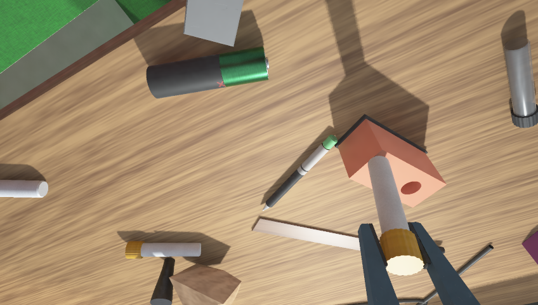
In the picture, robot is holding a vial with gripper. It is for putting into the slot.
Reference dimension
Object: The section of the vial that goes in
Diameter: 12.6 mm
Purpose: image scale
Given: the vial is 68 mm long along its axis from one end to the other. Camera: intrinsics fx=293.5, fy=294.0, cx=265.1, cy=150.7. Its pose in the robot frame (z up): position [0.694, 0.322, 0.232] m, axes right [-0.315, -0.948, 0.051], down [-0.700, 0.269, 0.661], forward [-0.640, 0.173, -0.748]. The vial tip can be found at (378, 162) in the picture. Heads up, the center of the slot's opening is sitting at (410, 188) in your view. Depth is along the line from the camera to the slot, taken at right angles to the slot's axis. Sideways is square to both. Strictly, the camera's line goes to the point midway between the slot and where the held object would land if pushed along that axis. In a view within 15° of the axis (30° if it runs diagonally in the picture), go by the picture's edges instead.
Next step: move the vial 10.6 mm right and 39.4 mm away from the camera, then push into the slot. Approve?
Not yet. Swing the vial's back end 7° right and 8° away from the camera, pivoting on its leading end. Then make that move, and slide it straight in.
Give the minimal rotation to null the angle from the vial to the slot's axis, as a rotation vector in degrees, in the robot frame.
[9, -6, 0]
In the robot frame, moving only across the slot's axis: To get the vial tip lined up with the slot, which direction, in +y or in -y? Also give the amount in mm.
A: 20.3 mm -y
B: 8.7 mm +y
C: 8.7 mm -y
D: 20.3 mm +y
A
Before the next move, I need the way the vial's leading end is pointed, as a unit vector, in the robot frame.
[-0.11, -0.16, -0.98]
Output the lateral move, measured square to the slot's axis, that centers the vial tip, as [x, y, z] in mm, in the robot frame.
[-35.3, -20.3, 0.0]
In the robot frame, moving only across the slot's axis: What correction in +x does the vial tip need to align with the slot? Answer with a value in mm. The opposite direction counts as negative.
-35.3
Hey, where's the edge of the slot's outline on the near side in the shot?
(408, 182)
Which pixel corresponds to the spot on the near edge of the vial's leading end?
(374, 156)
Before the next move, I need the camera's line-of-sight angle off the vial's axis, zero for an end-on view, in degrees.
42°
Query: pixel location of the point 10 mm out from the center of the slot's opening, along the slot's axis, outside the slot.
(417, 199)
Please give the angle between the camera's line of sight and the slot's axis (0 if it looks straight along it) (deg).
55°
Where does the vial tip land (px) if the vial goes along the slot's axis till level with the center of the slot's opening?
(376, 160)
